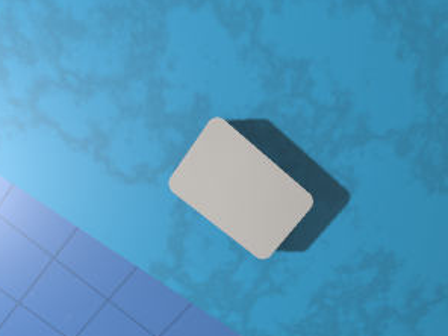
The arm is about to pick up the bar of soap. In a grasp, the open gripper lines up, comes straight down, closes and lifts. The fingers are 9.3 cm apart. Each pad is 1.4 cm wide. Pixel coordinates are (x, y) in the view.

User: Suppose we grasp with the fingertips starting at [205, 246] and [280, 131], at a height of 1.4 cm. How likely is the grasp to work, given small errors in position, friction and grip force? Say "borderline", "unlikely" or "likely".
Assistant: likely
